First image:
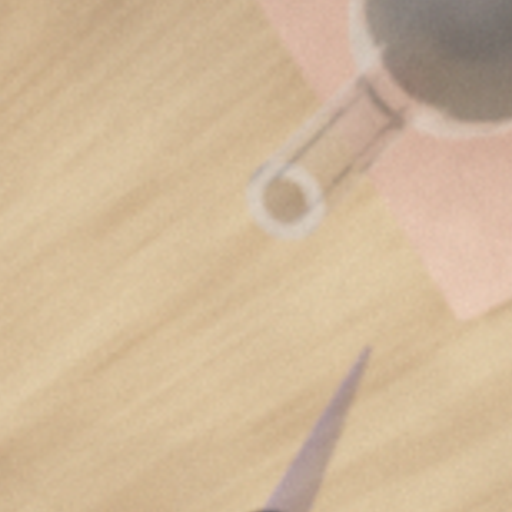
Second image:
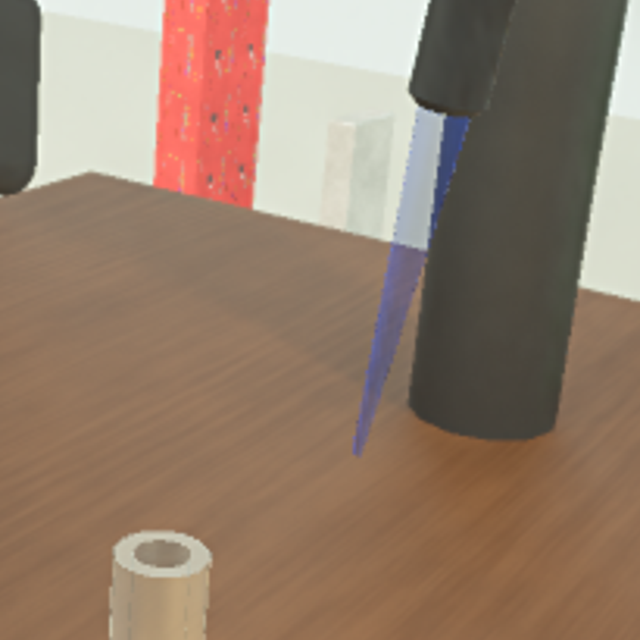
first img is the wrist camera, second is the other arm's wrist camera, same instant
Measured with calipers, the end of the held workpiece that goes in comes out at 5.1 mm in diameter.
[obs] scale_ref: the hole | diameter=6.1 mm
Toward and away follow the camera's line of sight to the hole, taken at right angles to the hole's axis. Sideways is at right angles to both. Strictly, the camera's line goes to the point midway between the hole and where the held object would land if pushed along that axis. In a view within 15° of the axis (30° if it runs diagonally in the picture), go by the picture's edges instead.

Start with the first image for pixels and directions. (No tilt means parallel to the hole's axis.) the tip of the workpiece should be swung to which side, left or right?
right
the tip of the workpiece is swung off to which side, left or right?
left
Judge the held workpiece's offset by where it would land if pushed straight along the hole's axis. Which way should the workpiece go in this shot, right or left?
It should go left.
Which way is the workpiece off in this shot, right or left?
It's off to the right.
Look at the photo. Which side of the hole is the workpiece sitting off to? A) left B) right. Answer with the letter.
B
